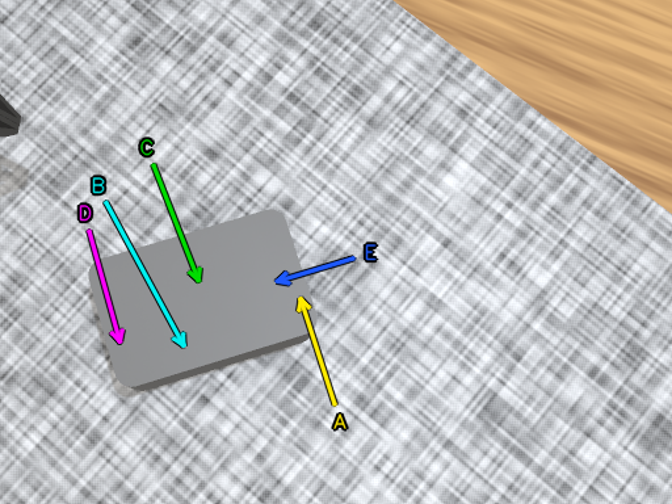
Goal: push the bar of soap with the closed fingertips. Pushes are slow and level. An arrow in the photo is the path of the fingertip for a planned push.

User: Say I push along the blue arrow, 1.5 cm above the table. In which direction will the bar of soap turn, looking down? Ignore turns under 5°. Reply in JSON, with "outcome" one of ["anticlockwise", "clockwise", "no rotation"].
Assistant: {"outcome": "no rotation"}

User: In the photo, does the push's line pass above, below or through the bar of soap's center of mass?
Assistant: Through it

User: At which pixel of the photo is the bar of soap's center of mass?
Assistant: (204, 302)

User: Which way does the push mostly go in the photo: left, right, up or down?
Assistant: left
